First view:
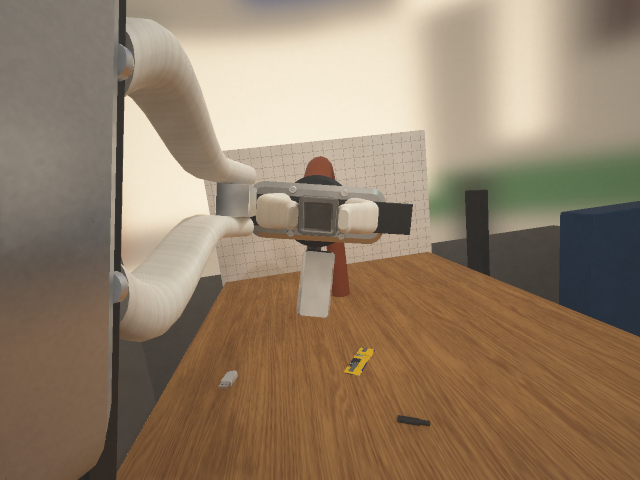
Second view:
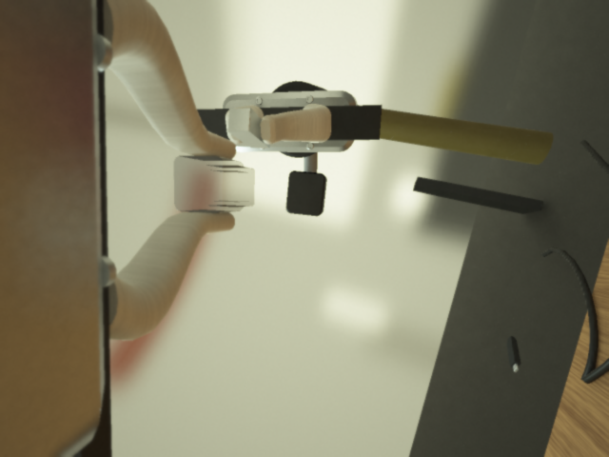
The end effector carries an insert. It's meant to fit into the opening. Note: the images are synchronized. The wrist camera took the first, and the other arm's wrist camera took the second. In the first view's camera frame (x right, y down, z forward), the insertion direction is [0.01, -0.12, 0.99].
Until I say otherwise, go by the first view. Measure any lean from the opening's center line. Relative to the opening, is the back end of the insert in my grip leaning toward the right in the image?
Yes
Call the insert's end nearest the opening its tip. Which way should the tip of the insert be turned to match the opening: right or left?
Right
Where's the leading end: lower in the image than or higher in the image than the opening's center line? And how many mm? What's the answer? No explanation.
7 mm higher
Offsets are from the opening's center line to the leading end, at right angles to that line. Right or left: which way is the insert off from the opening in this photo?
It's off to the left.
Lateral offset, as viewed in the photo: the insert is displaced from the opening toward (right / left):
Left
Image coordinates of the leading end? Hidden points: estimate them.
(243, 201)
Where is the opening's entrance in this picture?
(317, 217)
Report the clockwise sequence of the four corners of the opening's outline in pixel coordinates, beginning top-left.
(304, 202), (332, 204), (330, 231), (303, 230)
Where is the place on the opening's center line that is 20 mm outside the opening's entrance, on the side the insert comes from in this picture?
(316, 220)
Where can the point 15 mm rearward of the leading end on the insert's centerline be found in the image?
(237, 200)
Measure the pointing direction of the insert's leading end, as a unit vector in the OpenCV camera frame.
[-0.12, -0.11, 0.99]
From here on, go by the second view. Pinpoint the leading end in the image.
(239, 119)
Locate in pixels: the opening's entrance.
(237, 186)
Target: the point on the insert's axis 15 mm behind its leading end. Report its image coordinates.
(252, 131)
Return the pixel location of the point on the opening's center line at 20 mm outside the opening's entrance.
(257, 188)
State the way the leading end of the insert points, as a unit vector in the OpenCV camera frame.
[-0.23, -0.02, -0.97]
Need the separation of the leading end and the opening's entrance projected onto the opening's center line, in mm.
10
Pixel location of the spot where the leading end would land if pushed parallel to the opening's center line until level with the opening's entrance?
(227, 113)
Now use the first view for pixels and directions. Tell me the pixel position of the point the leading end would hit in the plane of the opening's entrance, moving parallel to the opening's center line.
(249, 201)
